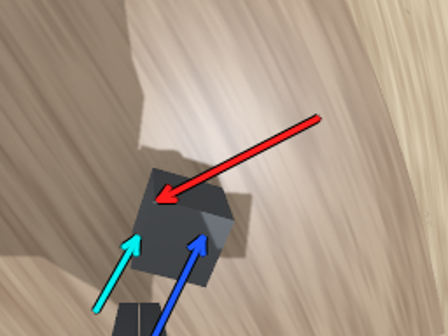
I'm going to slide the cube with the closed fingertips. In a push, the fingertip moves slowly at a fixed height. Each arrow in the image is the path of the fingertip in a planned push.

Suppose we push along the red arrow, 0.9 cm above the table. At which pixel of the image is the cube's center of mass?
[179, 226]

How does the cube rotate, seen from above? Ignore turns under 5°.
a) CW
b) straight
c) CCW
c
